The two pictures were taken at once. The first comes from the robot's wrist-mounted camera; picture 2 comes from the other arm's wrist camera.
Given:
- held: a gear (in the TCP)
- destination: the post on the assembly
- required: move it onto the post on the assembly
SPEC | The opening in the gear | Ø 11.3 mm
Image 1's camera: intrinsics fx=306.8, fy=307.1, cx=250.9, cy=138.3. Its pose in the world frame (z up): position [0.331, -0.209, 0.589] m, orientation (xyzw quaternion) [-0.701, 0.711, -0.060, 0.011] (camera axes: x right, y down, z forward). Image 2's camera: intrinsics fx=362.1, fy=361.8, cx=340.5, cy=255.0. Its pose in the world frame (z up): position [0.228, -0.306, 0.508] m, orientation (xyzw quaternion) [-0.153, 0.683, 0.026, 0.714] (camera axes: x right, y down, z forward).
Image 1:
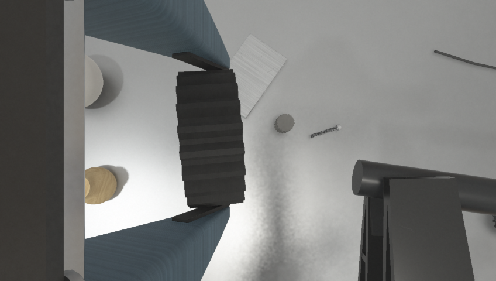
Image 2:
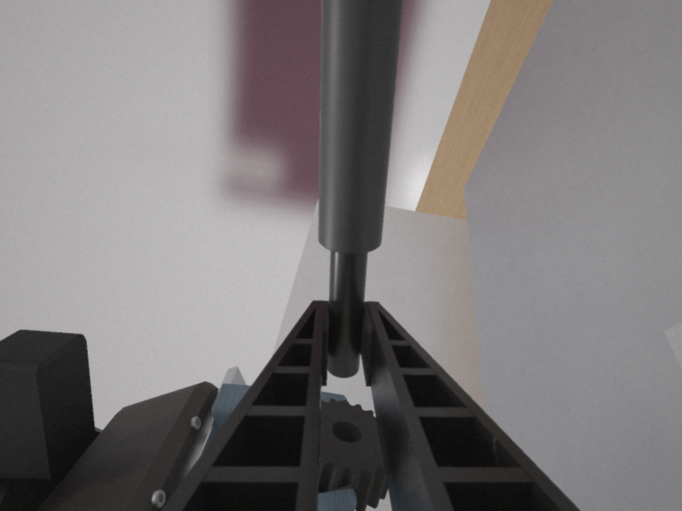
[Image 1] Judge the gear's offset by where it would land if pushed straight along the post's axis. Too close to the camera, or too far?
Too far.

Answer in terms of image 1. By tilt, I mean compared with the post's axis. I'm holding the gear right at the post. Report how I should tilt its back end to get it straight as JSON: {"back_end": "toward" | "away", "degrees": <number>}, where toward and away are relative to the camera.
{"back_end": "away", "degrees": 11}

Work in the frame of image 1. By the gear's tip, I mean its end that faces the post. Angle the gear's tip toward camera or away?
toward

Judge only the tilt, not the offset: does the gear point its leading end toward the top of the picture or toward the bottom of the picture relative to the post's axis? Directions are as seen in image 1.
Up
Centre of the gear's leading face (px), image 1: (236, 136)
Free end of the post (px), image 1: (356, 177)
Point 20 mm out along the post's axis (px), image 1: (287, 167)
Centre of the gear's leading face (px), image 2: (346, 431)
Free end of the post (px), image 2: (343, 366)
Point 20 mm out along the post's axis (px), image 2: (340, 414)
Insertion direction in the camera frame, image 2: [0.04, -0.91, -0.40]
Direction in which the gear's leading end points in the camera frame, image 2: [0.23, -0.96, -0.18]
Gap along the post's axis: 36.0 mm
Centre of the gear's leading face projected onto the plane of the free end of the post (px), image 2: (351, 352)
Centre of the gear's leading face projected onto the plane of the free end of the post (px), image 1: (357, 153)

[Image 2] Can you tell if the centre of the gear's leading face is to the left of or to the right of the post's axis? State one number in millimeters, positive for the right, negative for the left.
2.5

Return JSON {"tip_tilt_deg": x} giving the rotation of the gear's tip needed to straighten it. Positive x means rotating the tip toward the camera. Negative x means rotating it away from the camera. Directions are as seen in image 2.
{"tip_tilt_deg": 14}

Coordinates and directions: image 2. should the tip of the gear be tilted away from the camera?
no

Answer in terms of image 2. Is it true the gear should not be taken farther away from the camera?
Yes

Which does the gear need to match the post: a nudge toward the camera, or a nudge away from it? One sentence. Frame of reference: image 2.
It needs a nudge toward the camera.
